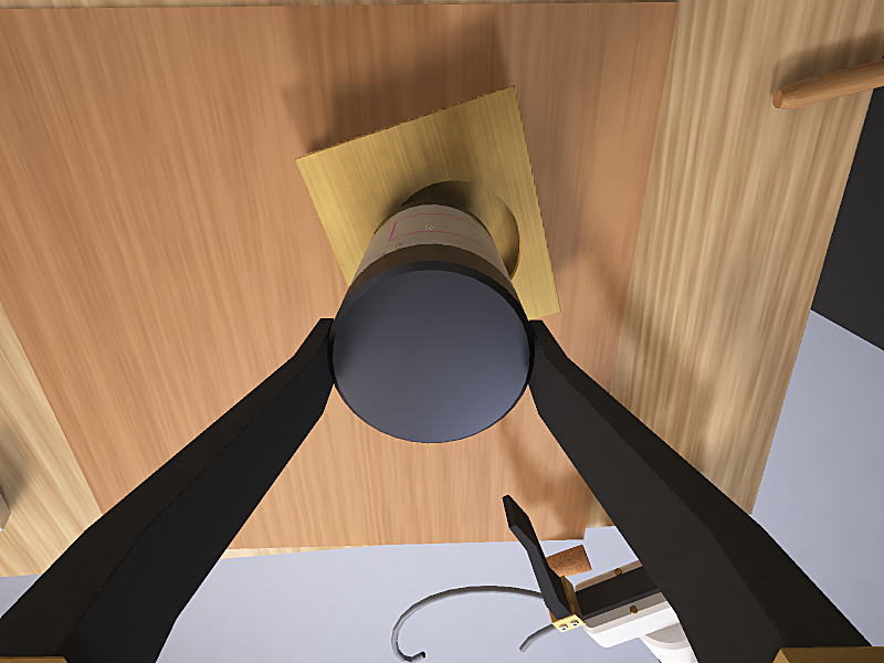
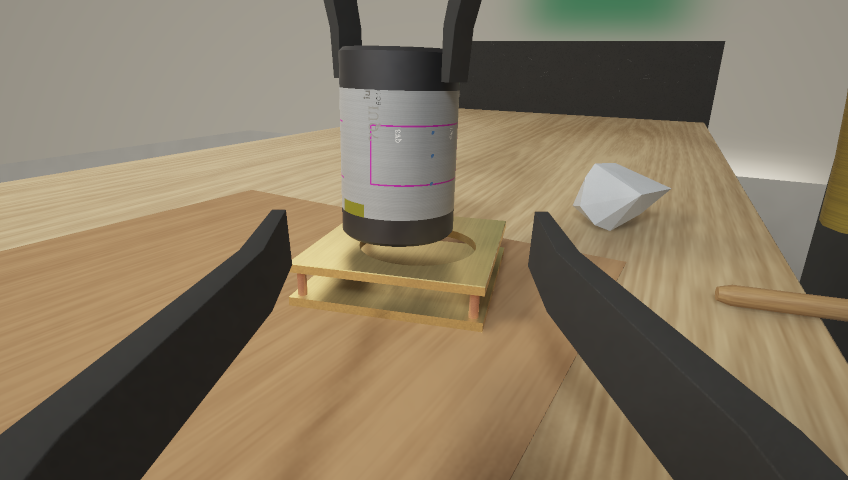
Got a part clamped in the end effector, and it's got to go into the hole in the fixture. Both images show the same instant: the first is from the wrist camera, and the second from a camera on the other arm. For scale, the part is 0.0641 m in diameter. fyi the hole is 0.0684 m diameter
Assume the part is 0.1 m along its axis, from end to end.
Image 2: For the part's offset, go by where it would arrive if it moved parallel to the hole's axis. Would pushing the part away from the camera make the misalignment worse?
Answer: Yes
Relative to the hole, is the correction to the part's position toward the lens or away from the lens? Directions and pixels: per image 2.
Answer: Toward the lens
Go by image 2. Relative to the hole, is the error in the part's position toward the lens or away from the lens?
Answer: Away from the lens
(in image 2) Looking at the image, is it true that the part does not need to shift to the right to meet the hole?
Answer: No
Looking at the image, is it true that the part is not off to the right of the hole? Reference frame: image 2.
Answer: Yes
